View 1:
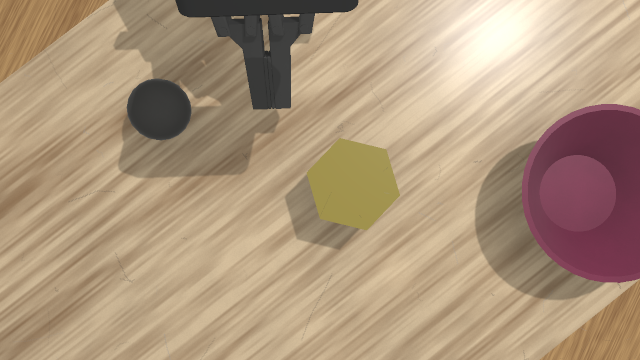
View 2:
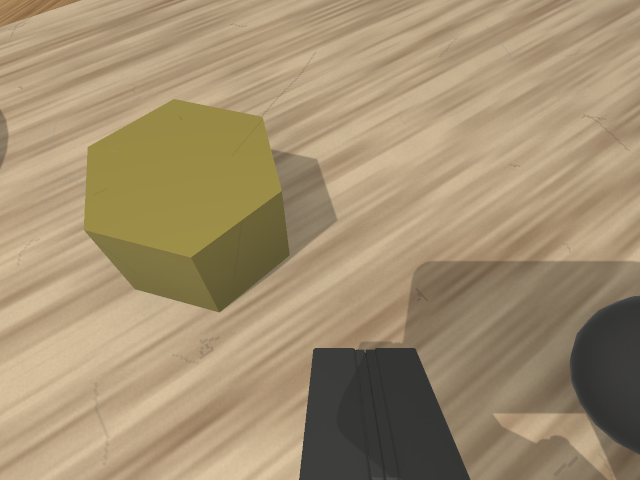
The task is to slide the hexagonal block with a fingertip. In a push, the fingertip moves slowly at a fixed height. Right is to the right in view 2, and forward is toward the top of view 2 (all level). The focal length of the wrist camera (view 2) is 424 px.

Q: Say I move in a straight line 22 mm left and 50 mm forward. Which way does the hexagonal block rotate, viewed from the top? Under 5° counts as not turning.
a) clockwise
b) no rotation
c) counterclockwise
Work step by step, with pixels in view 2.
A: The push goes from (363, 369) to (277, 194).
In view 2, it goes mostly up.
The center of mass is at (196, 205). Projected to the push's height, it's at (191, 192).
The push's line passes right of the center of mass.
Pushing up, right of the center of mass, turns it counterclockwise.
Answer: c
